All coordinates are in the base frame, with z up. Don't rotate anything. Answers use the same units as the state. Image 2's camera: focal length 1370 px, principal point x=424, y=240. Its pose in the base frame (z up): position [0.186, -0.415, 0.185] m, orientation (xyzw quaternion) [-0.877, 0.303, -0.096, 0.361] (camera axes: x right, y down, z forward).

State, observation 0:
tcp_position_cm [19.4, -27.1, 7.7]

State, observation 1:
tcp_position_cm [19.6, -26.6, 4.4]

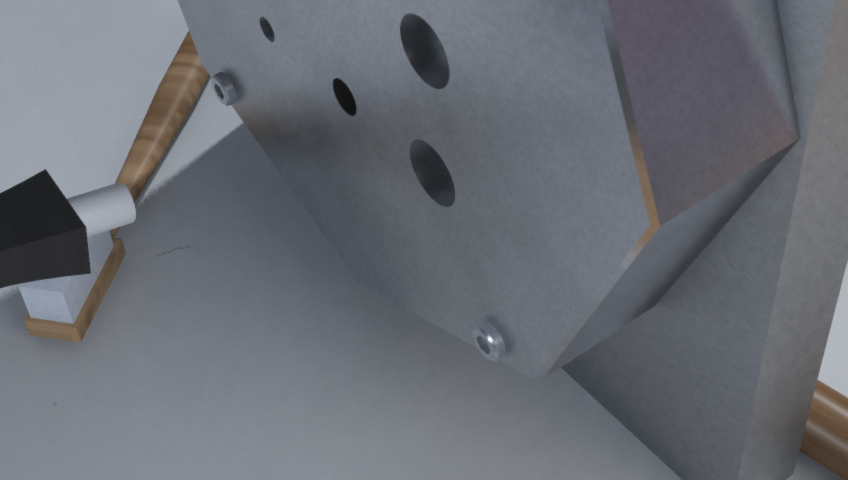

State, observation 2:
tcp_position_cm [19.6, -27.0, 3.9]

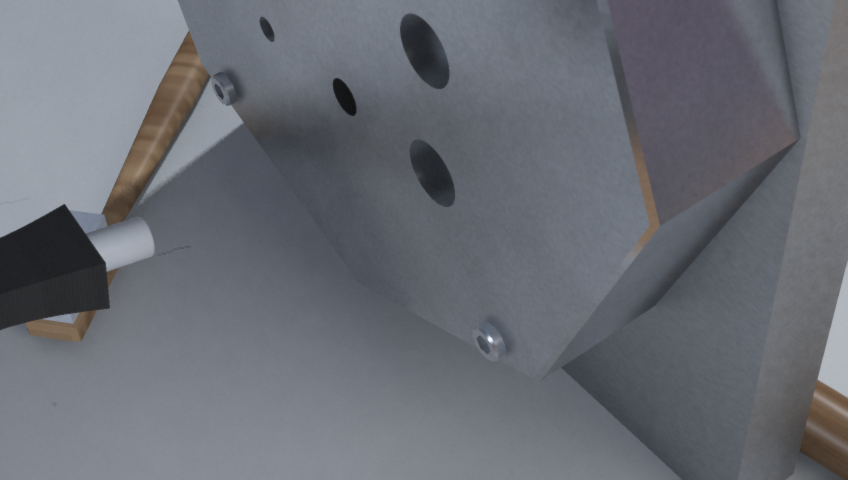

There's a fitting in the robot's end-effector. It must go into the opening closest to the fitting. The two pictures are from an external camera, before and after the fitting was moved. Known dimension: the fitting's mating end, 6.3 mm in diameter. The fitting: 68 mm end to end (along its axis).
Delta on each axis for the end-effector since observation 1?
[0.0, -0.4, -0.5]
